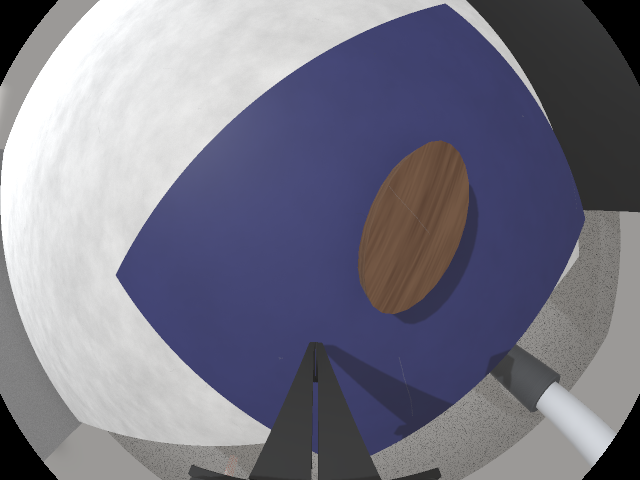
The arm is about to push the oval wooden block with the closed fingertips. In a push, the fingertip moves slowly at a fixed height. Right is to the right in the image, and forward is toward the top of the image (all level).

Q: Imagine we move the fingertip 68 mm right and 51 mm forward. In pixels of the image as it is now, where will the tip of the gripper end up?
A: (405, 281)

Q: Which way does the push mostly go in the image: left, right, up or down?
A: right

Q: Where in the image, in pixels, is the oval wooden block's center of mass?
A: (416, 224)

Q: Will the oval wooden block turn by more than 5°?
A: Yes
